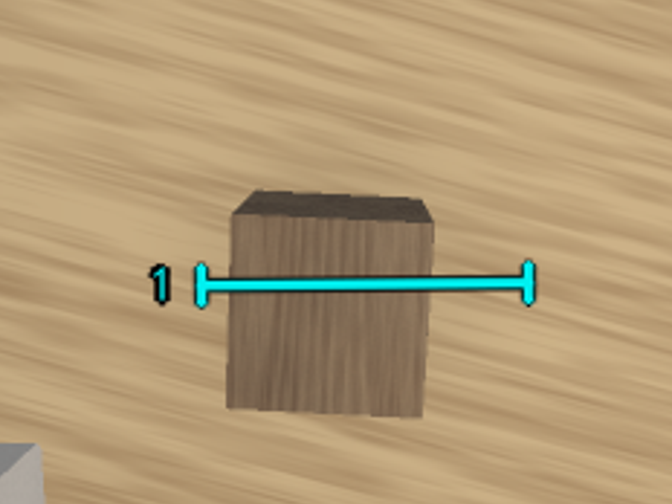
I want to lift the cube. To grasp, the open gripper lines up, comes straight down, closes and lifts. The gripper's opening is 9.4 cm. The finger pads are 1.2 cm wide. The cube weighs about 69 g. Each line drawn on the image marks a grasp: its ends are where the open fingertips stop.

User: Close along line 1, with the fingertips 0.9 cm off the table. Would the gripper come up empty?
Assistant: No
